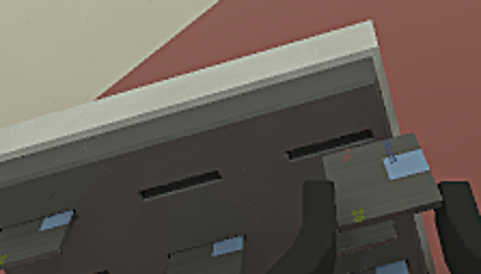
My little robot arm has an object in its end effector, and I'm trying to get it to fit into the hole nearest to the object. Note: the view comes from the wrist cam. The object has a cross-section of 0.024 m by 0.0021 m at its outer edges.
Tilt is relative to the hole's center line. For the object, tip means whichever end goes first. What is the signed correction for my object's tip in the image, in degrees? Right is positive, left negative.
3.9°
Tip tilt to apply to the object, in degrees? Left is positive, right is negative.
-3.9°
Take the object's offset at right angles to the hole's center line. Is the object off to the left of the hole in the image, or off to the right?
It's off to the right.
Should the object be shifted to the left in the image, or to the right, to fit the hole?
It should be shifted to the left.
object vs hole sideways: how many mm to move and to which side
10.2 mm, left
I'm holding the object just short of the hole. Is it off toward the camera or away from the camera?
It's off toward the camera.
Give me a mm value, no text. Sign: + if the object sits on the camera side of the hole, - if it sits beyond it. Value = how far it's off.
10.3
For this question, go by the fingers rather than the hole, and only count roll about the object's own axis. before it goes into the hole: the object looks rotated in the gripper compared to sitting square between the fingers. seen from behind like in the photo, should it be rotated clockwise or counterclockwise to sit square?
clockwise
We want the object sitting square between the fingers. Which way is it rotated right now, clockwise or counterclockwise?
Right now it's rotated counterclockwise, by 14.3°.
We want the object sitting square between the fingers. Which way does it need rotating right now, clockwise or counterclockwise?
It needs rotating clockwise, by 14.3°.
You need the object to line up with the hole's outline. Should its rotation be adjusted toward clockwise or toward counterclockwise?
It should be adjusted toward counterclockwise.
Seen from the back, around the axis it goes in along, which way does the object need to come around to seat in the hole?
Counterclockwise
